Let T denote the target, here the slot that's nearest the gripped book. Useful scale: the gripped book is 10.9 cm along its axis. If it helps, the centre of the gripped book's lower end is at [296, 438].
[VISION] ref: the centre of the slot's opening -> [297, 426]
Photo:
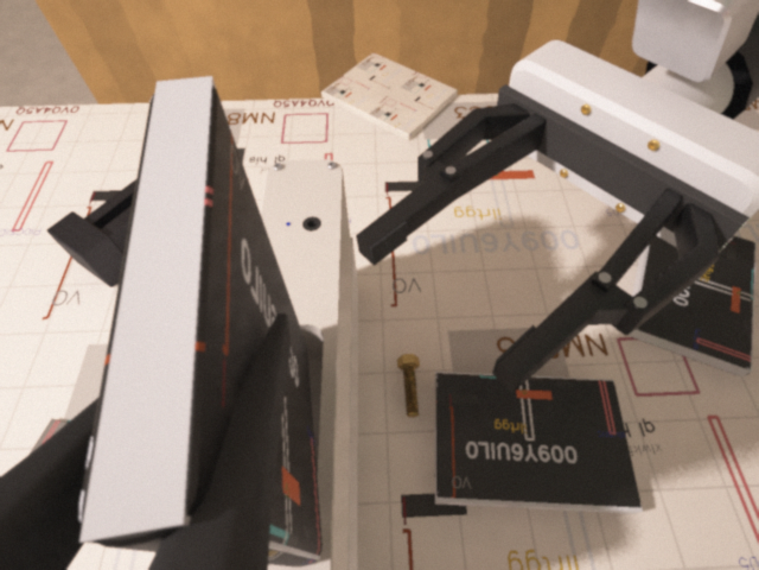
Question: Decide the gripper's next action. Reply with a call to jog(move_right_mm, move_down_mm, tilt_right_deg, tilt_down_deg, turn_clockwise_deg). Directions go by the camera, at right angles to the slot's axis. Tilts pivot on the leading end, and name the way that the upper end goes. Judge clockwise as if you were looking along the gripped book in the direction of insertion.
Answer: jog(-0.3, -4.3, 0, 0, 7)
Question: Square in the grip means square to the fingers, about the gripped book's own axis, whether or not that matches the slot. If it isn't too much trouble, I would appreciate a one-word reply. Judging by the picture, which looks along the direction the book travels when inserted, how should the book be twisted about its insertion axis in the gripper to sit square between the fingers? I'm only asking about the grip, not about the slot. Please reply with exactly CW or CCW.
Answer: CW
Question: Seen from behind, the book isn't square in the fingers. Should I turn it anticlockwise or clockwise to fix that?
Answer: clockwise
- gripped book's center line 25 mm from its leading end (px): [282, 417]
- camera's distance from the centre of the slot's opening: 17.0 cm
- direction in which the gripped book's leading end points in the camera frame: [0.00, 0.53, 0.85]
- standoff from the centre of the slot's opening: 0 mm
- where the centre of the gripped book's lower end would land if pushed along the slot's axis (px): [297, 438]
